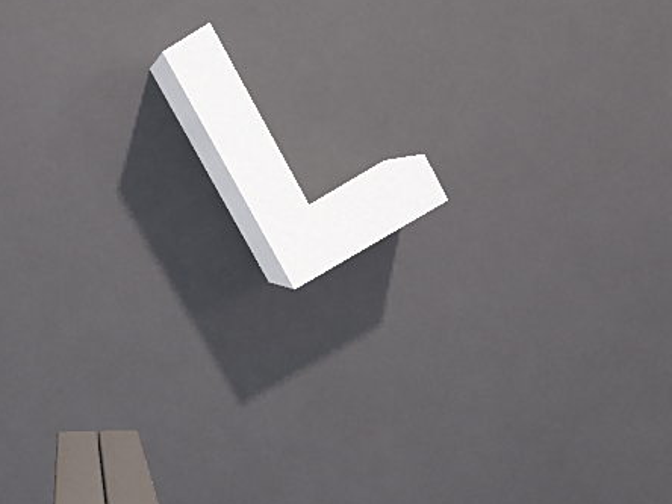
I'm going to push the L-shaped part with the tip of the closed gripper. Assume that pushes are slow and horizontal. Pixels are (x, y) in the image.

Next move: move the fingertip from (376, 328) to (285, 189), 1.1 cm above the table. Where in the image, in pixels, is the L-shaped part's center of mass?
(279, 176)

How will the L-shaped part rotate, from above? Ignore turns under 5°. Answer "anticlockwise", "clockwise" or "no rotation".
no rotation
